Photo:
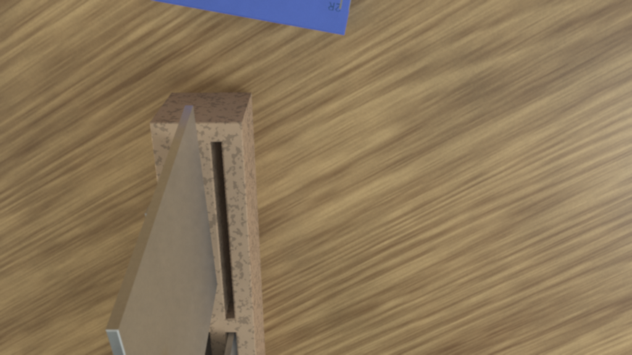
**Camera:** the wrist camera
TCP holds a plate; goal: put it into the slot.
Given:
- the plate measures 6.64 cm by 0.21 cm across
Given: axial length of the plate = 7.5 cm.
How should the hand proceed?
Swing the plate's tail end 4 degrees left and 10 degrees to the near side, pivoting on its leading end. Move the plate 9.0 mm right and 18.6 mm to the far side. Then push it straight in.

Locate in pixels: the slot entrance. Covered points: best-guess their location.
[223, 237]

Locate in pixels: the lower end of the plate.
[203, 204]

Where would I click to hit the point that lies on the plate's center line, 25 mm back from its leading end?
[188, 263]

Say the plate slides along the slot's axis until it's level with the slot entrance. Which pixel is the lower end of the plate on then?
[211, 181]

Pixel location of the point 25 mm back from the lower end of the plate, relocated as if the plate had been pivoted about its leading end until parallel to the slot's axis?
[186, 249]

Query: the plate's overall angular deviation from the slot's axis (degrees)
11
